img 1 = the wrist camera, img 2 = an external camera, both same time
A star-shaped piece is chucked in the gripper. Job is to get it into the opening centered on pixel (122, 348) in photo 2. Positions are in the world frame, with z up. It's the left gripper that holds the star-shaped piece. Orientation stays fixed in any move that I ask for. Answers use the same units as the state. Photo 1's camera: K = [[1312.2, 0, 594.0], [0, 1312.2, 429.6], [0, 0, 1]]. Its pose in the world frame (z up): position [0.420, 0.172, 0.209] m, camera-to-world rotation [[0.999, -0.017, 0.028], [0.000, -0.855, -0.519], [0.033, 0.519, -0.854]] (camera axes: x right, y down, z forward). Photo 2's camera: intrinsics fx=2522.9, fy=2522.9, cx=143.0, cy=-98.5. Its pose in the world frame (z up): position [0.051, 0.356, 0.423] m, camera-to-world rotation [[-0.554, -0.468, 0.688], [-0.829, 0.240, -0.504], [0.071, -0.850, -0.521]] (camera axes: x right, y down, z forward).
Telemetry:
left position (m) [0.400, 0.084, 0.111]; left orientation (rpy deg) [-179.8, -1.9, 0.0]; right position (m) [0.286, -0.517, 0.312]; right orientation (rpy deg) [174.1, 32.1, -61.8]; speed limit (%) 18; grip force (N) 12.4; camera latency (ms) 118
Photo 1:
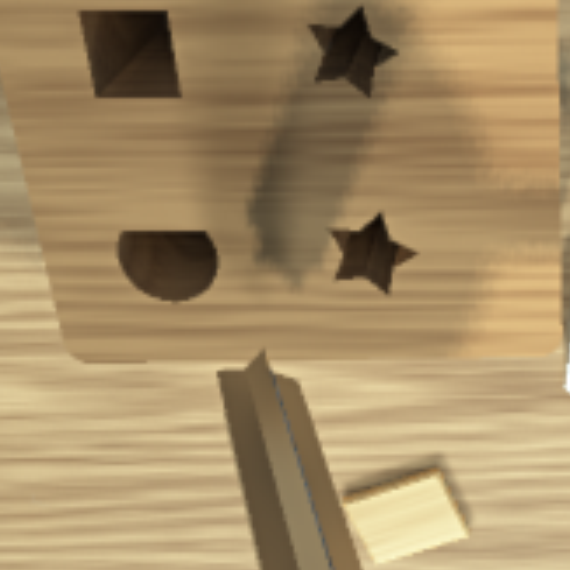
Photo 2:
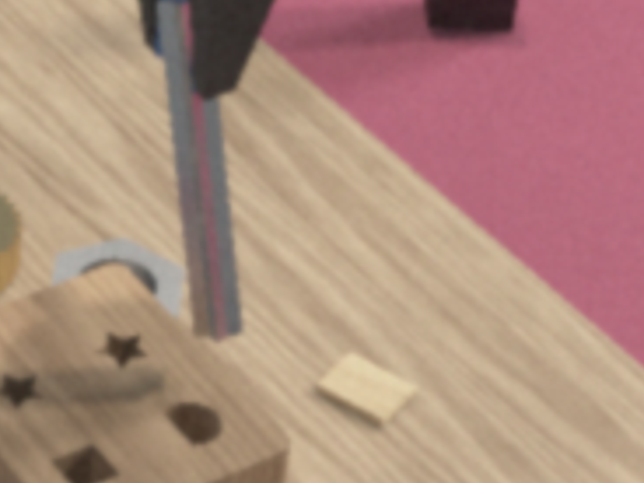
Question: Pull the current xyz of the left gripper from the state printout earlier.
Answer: [0.400, 0.084, 0.111]
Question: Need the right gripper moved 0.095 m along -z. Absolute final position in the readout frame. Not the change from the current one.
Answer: [0.286, -0.517, 0.217]
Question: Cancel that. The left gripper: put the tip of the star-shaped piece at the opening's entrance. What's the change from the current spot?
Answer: [0.015, 0.014, -0.011]
